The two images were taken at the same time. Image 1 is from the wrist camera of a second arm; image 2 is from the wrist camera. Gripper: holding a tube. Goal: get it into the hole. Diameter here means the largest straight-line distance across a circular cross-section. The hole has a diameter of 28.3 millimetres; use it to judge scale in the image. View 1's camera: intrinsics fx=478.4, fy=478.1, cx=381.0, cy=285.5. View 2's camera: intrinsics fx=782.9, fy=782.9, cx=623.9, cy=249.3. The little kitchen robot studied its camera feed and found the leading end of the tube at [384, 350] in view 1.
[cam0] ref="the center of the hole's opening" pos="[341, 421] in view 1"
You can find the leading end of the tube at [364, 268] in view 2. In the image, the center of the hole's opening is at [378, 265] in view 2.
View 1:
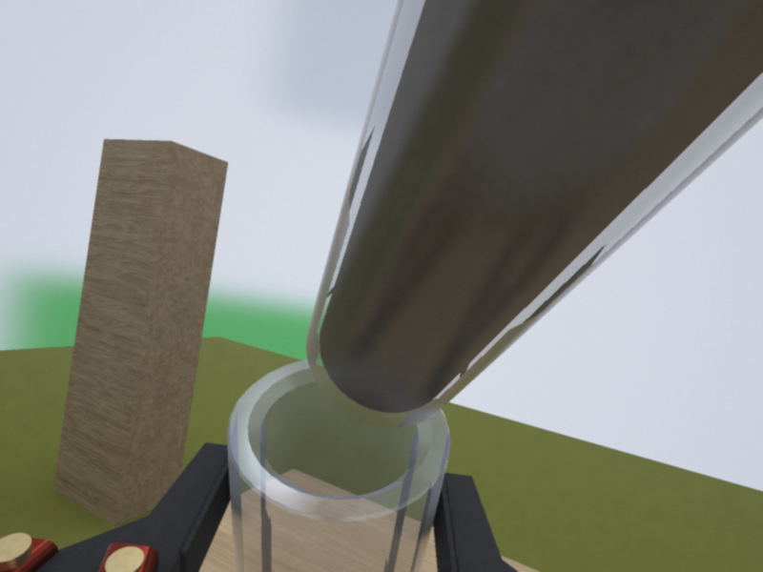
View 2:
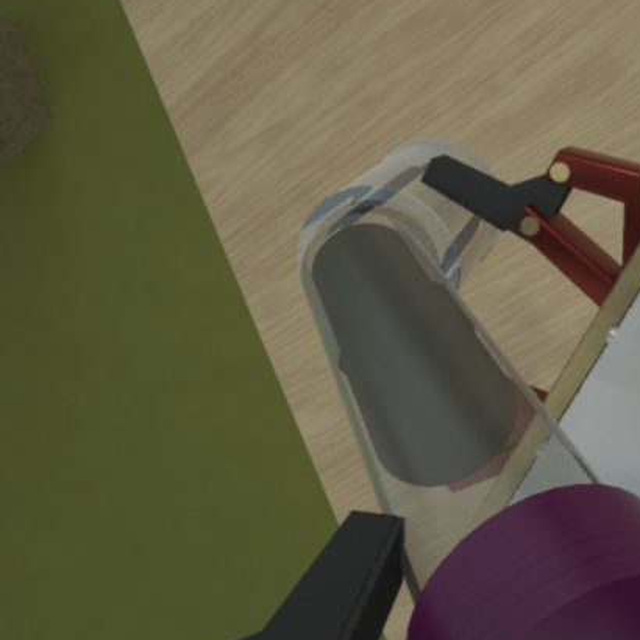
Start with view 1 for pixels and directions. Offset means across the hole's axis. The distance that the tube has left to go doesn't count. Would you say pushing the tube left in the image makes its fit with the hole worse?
No

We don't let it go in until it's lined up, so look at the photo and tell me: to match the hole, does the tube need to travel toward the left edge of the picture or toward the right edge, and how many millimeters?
Toward the left edge, 5.9 mm

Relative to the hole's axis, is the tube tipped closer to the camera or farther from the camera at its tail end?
Closer

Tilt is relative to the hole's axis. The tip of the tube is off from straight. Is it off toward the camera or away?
away

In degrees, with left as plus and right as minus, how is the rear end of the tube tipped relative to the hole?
-10°

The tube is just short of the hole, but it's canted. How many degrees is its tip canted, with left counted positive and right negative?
+10°
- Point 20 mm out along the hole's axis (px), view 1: [350, 326]
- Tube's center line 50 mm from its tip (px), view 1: [547, 81]
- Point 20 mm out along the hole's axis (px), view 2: [347, 297]
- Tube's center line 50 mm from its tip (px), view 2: [425, 380]
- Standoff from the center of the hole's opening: 16.2 mm
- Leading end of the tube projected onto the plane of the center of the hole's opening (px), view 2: [387, 245]
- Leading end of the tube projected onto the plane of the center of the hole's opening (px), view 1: [374, 424]

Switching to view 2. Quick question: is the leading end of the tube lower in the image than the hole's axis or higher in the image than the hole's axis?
Higher
